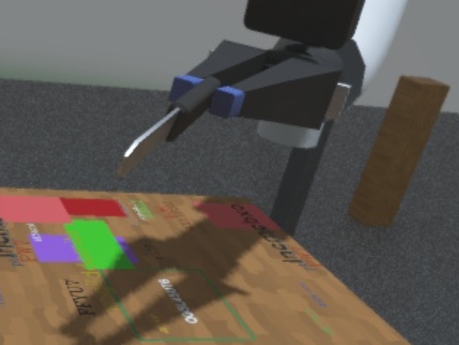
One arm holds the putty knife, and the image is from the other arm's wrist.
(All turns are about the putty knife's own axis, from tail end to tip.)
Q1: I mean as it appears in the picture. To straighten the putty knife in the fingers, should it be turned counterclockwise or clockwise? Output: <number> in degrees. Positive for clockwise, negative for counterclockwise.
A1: -13

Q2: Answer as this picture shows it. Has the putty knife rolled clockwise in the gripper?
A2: yes
